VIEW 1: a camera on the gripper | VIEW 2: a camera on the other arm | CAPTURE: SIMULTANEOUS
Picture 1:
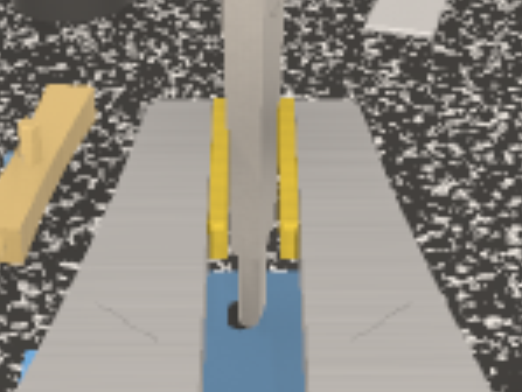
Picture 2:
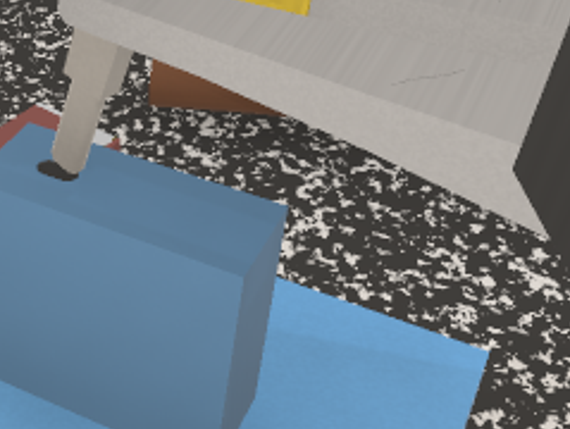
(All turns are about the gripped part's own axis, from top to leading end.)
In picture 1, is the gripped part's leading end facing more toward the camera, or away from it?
away
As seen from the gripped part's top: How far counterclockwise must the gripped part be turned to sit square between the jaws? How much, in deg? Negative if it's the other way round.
17
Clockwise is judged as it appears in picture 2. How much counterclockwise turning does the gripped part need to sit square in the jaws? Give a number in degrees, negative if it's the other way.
17
